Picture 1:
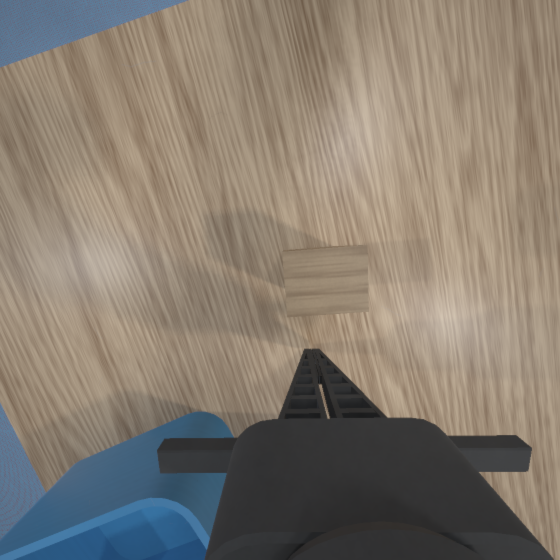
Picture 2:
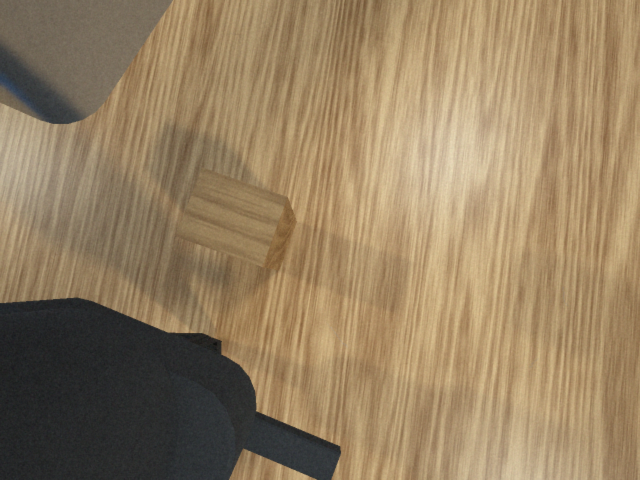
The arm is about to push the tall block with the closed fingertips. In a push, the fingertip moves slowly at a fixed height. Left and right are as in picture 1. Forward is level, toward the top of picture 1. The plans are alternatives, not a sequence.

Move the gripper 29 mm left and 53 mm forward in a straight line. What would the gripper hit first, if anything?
The tall block

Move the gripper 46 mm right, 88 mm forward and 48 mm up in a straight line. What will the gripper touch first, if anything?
The tall block

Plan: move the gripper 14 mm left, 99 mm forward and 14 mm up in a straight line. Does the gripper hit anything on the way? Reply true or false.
true
